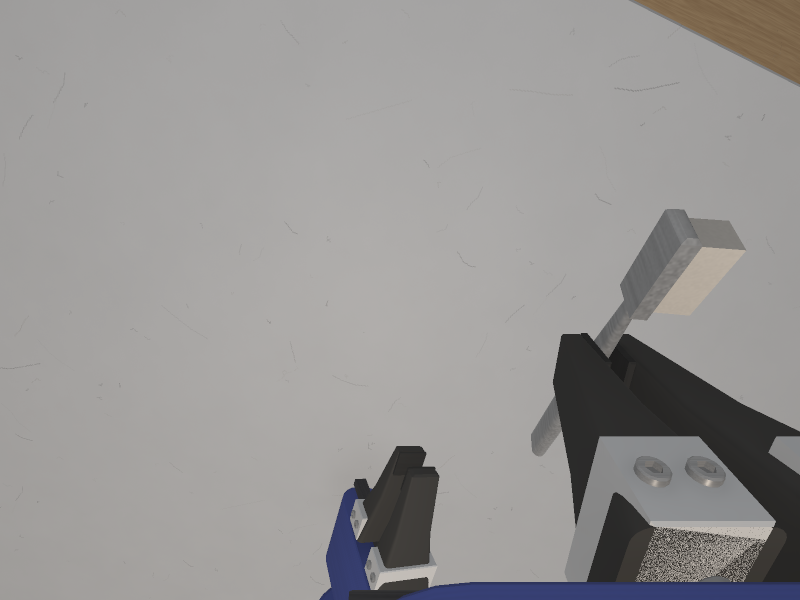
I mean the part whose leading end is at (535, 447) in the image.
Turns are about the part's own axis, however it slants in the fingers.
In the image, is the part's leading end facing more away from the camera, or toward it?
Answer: away
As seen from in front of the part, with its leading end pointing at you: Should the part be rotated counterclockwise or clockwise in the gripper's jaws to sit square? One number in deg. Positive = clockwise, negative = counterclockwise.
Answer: 7
